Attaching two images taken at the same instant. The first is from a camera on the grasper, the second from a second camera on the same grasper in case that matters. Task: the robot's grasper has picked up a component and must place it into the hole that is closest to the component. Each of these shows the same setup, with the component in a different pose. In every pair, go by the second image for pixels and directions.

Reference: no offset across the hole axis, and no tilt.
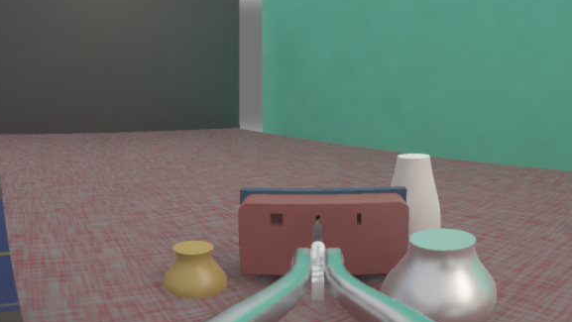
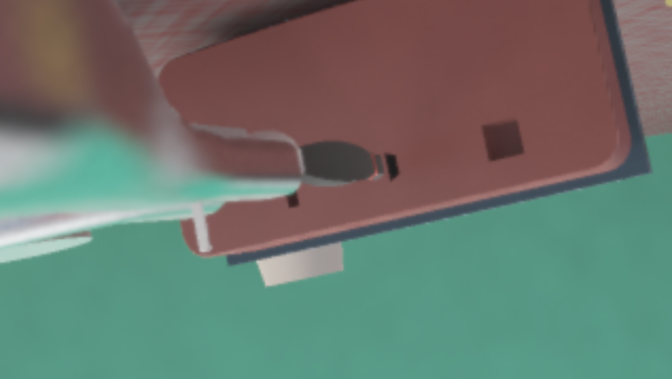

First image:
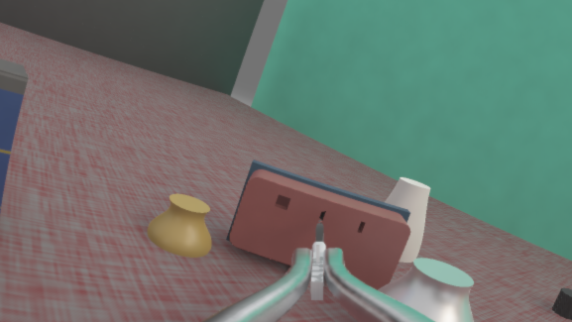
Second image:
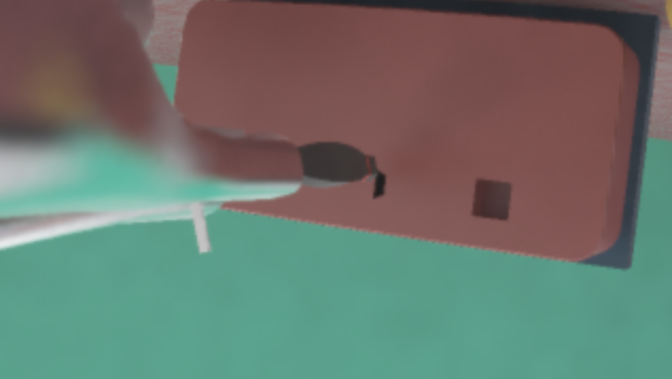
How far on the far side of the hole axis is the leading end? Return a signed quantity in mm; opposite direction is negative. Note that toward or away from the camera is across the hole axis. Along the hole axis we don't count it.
0
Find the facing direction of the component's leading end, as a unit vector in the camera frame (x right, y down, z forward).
[0.17, -0.01, 0.99]
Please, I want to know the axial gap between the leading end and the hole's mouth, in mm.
5
